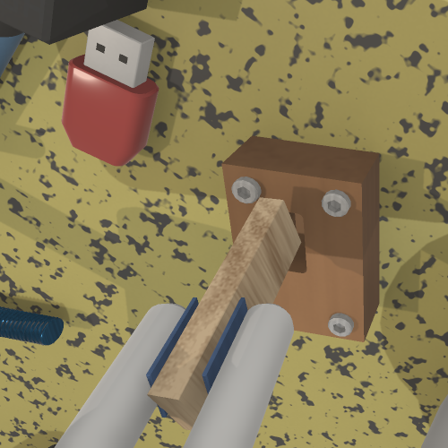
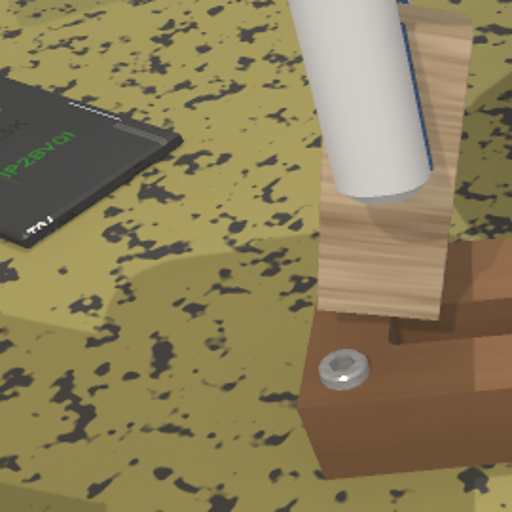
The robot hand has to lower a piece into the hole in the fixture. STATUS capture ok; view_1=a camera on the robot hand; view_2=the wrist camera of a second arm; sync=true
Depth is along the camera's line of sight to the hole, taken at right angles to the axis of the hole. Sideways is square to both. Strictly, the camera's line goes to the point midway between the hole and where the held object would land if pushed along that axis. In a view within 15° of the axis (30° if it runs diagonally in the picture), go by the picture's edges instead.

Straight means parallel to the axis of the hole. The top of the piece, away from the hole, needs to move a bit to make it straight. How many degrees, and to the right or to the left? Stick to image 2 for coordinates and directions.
16° to the left
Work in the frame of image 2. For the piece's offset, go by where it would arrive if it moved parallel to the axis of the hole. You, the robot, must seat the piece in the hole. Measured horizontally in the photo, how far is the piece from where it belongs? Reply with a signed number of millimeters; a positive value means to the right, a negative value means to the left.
-9 mm
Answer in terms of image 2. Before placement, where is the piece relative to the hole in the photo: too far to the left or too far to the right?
It's too far to the left.
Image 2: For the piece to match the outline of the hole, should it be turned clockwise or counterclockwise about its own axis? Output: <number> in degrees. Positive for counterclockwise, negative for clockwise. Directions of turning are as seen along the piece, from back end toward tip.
-4
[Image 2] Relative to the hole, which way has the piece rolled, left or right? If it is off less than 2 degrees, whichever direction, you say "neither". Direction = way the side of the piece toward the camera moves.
Right
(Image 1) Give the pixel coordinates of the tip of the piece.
(281, 220)
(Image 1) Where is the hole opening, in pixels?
(289, 242)
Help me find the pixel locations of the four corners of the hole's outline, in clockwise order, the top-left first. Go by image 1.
(270, 209), (302, 214), (307, 274), (276, 269)
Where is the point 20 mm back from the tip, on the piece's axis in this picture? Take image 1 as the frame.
(236, 307)
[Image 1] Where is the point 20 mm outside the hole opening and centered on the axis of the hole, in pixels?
(244, 308)
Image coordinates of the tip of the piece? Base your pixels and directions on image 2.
(379, 301)
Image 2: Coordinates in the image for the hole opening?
(455, 320)
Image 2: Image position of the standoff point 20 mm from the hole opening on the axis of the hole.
(422, 189)
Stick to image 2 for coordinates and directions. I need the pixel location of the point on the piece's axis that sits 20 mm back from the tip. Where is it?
(389, 168)
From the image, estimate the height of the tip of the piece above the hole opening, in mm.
4
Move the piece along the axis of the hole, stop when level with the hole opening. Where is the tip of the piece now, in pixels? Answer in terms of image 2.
(386, 324)
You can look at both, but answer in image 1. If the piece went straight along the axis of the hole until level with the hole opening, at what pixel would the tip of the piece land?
(288, 210)
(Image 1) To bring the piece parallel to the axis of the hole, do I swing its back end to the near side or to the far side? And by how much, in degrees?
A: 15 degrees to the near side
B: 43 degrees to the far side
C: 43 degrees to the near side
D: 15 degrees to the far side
A
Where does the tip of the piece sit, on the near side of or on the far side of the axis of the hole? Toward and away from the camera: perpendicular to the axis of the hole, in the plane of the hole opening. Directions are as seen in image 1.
Near side
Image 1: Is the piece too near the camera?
Yes
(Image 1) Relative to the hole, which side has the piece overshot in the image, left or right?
Left
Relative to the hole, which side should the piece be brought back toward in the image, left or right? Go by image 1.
Right
